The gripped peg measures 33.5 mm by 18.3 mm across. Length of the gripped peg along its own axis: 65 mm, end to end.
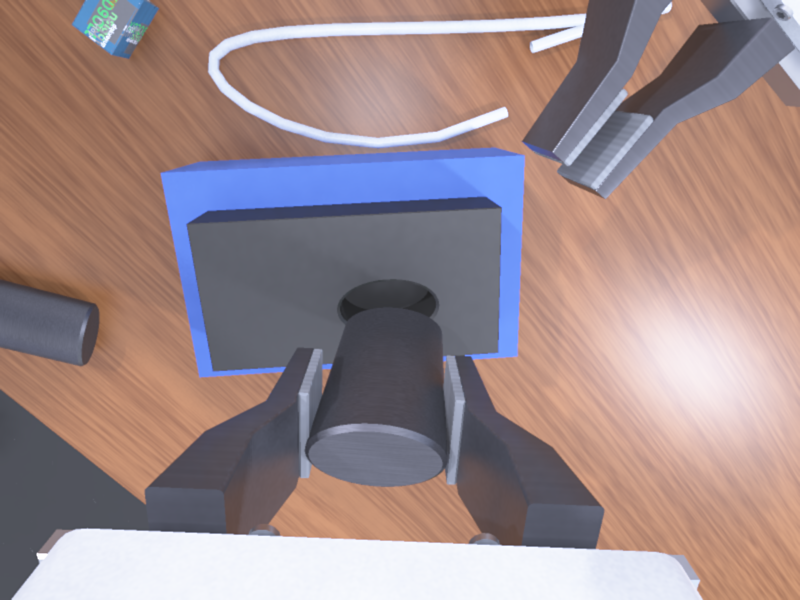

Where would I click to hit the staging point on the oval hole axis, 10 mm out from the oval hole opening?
[389, 318]
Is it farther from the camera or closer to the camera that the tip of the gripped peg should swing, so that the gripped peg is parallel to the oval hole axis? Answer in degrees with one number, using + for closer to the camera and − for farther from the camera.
-4
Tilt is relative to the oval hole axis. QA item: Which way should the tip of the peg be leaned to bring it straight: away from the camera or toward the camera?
The tip should be leaned 4° away from the camera.
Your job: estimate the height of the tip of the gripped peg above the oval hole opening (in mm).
9.6
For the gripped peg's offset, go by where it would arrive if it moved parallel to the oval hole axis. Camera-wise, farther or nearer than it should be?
Farther
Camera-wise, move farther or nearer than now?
Nearer
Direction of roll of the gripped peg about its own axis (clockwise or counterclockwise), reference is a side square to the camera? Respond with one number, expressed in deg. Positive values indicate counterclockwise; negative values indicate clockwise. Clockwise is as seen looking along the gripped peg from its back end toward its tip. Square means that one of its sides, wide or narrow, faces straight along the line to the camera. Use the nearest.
4
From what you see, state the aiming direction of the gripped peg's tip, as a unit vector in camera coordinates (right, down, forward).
[0.05, -0.40, 0.91]
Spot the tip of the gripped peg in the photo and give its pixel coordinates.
[393, 330]
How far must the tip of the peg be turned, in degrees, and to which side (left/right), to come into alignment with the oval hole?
7 degrees, left
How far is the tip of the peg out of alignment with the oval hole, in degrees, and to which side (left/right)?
7 degrees, right
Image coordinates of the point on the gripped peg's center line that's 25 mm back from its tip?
[388, 368]
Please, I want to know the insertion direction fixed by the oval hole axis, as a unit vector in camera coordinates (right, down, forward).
[-0.06, -0.33, 0.94]
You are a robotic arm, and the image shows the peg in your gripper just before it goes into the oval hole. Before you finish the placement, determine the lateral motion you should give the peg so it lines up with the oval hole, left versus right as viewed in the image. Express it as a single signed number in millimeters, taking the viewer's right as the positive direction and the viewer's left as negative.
-0.9 mm
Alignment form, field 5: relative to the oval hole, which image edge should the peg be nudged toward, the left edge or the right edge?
Left edge
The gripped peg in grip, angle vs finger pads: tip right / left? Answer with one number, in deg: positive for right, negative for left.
3
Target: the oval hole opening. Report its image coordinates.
[388, 308]
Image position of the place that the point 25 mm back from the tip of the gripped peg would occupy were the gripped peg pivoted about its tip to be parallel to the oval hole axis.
[397, 362]
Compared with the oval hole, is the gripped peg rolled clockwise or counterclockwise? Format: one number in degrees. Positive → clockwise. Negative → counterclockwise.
6
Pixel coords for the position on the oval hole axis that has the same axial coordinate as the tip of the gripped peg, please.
[389, 317]
